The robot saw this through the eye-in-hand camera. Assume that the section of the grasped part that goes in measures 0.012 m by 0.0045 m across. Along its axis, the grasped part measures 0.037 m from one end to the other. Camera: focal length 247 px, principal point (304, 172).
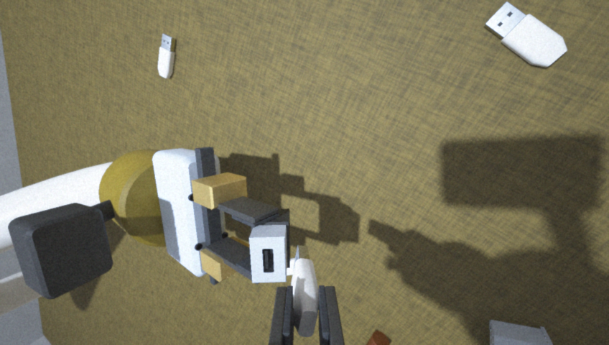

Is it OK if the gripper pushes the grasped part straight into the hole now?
No. Swing the grasped part's back end 2° left, pivoting on its tip. Turn it 11° counterclockwise, as seen from its back end. Shift the grasped part 15 mm left and 5 mm away from the camera. Then slide it straight in.
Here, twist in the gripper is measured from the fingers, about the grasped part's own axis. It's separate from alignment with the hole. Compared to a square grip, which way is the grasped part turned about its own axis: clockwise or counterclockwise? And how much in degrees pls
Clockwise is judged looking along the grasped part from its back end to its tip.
clockwise, 11°
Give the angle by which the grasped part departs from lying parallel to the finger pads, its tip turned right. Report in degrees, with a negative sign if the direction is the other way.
-4
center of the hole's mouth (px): (268, 260)
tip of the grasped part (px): (300, 257)
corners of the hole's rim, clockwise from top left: (262, 248), (273, 248), (274, 272), (263, 272)
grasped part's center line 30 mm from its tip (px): (305, 306)
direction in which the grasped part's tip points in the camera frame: [-0.08, -0.22, 0.97]
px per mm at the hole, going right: 2.1
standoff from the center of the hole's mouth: 3 mm
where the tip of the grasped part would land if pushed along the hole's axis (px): (300, 253)
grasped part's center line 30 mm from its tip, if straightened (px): (301, 307)
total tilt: 3°
